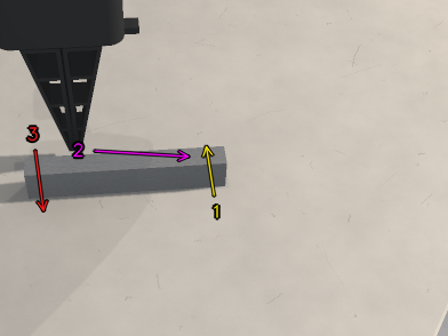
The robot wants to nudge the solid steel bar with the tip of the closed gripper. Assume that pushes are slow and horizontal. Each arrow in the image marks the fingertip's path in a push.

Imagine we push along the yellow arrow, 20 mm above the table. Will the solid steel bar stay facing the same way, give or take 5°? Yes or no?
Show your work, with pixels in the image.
The push goes from (214, 195) to (206, 146).
In the image, it goes mostly up.
The center of mass is at (126, 172). Projected to the push's height, it's at (126, 165).
The push's line passes right of the center of mass.
Pushing up, right of the center of mass, turns it counterclockwise.
Answer: No
